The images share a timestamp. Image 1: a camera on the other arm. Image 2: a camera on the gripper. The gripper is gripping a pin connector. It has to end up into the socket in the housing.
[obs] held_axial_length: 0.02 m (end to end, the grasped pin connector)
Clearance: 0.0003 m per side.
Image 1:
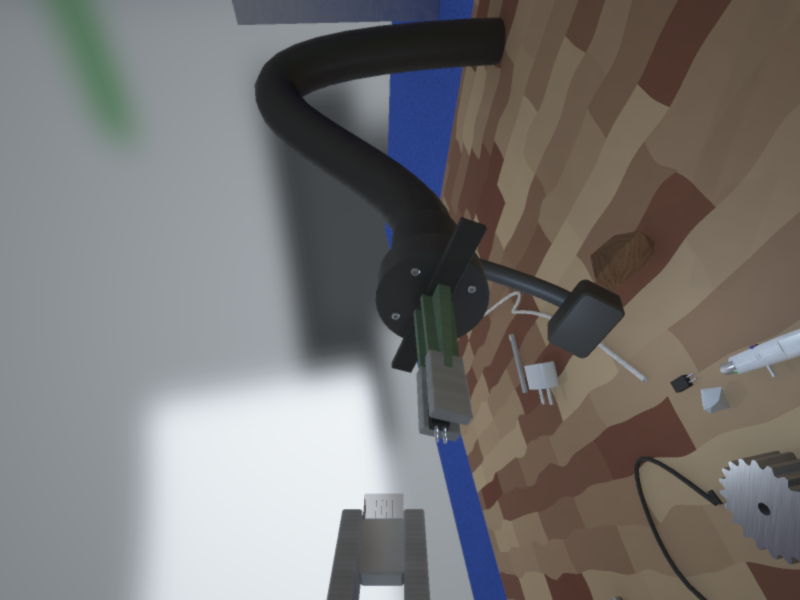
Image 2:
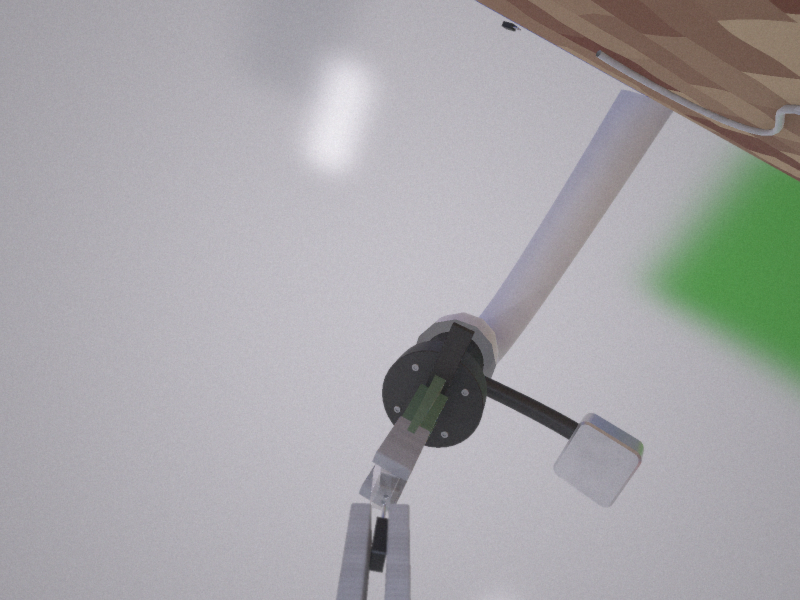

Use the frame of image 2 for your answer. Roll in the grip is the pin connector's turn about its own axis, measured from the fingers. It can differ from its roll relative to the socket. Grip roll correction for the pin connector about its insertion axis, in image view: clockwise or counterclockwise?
counterclockwise
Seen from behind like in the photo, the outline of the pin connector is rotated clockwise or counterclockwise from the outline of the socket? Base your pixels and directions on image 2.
counterclockwise
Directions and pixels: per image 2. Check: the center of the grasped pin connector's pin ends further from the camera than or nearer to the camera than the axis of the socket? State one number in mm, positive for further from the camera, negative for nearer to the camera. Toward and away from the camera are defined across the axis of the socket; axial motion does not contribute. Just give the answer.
-22.8
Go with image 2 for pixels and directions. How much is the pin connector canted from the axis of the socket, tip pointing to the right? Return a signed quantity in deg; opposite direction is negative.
3
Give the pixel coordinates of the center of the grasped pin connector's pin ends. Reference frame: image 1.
(441,441)
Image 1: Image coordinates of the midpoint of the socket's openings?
(384,499)
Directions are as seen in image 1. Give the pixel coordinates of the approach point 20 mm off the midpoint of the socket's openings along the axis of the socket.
(386,448)
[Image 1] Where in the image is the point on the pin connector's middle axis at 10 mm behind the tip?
(439,422)
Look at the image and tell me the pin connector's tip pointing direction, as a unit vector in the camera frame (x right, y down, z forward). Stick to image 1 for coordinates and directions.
[0.00, 0.55, -0.83]
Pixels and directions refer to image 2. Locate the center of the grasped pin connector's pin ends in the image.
(384,509)
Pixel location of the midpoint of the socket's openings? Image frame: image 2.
(384,499)
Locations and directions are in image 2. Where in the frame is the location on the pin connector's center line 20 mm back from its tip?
(377,561)
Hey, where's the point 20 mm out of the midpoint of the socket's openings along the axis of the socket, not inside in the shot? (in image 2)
(382,540)
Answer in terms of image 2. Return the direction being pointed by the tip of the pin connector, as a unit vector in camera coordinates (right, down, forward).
[0.06, -0.30, 0.95]
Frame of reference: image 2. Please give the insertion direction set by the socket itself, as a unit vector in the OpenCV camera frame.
[0.01, -0.33, 0.95]
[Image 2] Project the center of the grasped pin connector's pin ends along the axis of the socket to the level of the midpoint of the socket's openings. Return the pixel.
(387,456)
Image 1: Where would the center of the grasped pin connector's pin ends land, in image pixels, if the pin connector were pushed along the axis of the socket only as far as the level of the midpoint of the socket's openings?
(447,509)
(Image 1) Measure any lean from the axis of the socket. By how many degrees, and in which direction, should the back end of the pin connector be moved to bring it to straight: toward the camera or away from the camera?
3°, toward the camera
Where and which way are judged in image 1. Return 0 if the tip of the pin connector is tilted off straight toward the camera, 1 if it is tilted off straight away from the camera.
0
